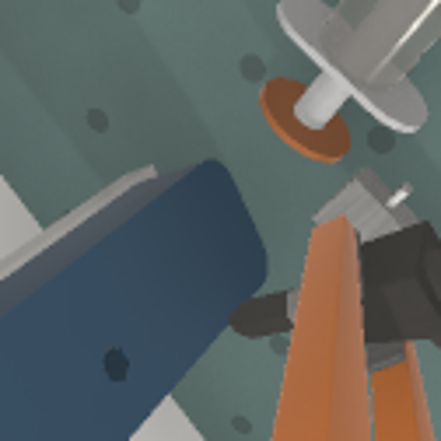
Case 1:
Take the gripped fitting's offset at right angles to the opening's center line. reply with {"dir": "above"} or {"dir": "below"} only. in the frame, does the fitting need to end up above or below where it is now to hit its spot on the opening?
{"dir": "below"}

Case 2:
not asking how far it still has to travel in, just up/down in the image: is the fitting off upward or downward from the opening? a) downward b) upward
b

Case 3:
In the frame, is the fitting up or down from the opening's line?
It's up from the line in the frame.

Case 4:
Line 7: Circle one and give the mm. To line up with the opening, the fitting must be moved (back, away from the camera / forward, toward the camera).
Back, away from the camera, 3.7 mm
